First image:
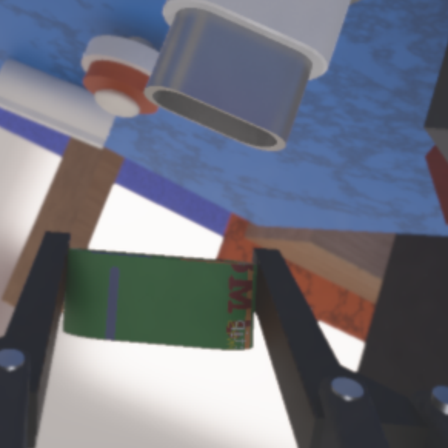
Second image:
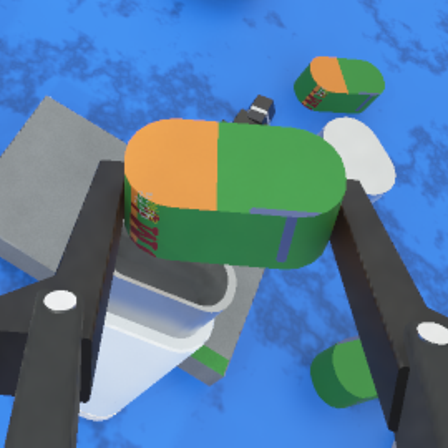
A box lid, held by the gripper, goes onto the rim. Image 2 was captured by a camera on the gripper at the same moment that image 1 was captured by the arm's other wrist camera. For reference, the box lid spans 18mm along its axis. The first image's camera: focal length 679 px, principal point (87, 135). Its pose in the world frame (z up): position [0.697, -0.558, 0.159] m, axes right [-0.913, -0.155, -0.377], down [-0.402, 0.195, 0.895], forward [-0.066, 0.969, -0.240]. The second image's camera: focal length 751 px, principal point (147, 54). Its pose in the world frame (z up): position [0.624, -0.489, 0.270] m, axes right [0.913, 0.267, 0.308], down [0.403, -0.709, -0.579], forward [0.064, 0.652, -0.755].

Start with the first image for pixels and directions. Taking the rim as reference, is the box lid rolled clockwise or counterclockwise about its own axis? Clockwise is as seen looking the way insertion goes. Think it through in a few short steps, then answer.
Across its leading end, its midline runs from (68, 248) to (255, 262)
Matched to the rim, that would run from (69, 248) to (251, 262)
So it's rolled about 9° counterclockwise
=> Counterclockwise
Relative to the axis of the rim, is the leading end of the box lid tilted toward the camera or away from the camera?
Toward
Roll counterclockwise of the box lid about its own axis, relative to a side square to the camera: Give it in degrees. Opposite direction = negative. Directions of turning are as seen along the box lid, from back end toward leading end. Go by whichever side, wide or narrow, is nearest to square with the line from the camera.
-4
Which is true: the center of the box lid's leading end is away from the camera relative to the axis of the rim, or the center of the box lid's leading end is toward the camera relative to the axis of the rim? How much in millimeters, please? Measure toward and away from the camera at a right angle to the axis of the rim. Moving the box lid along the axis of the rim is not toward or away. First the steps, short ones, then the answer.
The first image: leading end at (161, 255), rim at (213, 119)
The second image: leading end at (225, 219), rim at (167, 263)
Let g be the gap along the axis, d the offset away from the first image's camera, and s the offset to the right in the first image
s ≈ -0.3 mm
In the first image it looks 32.2 mm out along the axis: 0.95 g + 0.33 d = 32.2
In the second image it looks 2.8 mm across the axis (right is positive): -0.6 d - 0.8 s = 2.8
Solving: g = 35.4 mm, d = -4.3 mm
=> Toward, 4.3 mm
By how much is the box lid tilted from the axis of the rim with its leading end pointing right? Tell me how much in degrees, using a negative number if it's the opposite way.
-17
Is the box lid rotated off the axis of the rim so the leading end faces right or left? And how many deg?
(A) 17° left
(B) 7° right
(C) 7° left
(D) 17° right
A
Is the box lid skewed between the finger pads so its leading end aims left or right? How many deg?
0°
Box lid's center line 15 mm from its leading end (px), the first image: (157, 324)
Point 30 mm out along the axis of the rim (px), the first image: (170, 235)
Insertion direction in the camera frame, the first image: [0.38, -0.89, 0.24]
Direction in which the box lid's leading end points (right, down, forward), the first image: [0.08, -0.99, 0.14]
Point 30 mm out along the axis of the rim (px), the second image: (214, 211)
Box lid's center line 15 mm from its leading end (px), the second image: (233, 173)
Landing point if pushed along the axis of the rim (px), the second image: (168, 280)
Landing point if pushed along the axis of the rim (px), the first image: (214, 113)
